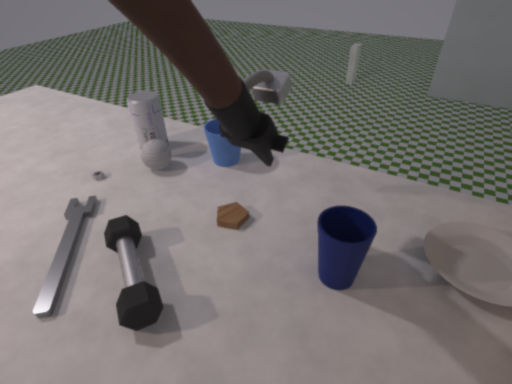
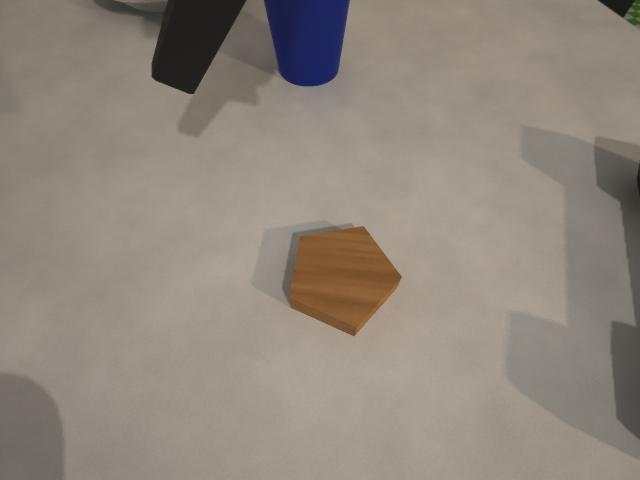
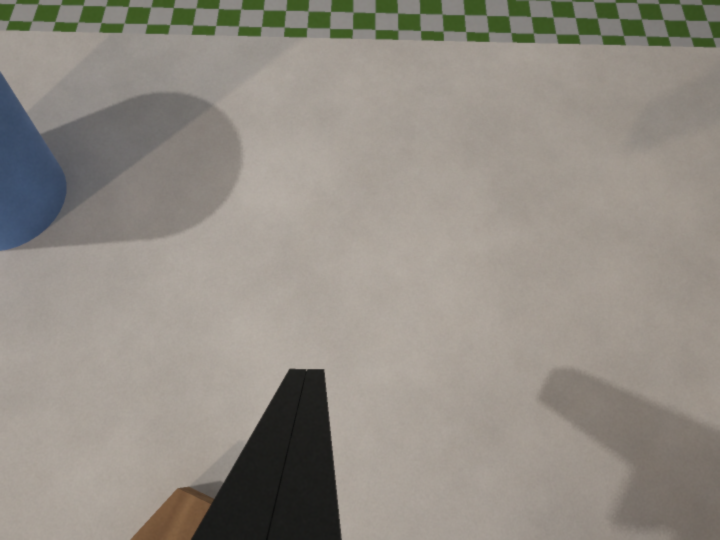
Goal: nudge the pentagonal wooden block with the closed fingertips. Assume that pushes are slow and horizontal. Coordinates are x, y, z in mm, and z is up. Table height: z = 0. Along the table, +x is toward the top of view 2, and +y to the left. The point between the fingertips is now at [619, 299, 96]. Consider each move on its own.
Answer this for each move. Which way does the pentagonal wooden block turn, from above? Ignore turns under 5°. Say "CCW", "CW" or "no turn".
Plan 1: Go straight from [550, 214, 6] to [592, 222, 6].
CCW
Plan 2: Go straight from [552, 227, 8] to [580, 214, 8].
CCW
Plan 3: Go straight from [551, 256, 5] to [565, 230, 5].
CCW
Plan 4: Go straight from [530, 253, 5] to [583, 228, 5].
CCW
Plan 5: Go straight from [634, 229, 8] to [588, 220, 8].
CW
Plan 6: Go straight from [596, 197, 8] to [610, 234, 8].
CCW
